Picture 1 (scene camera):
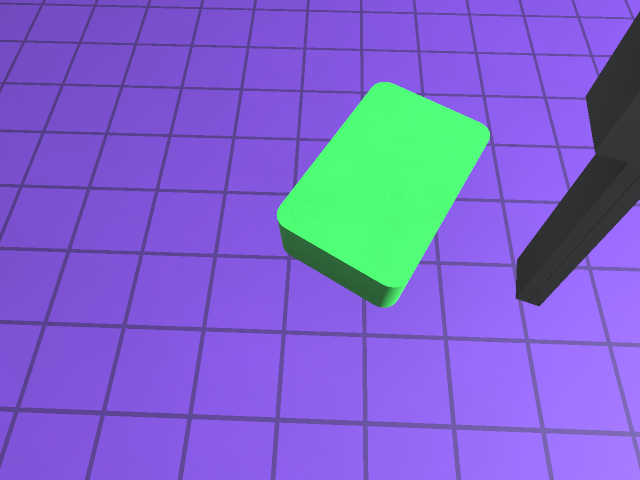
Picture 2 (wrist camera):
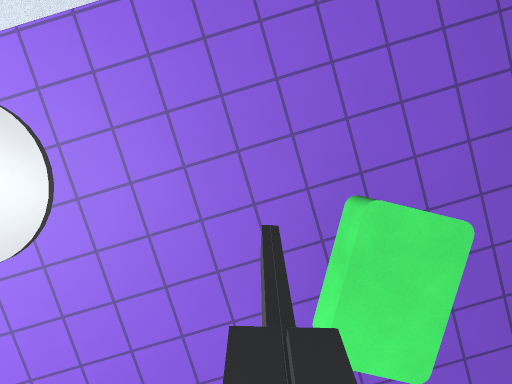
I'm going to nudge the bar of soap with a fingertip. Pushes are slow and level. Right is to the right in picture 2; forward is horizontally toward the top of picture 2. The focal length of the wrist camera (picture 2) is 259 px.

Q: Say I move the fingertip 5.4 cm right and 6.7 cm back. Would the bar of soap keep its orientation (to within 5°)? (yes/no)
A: no
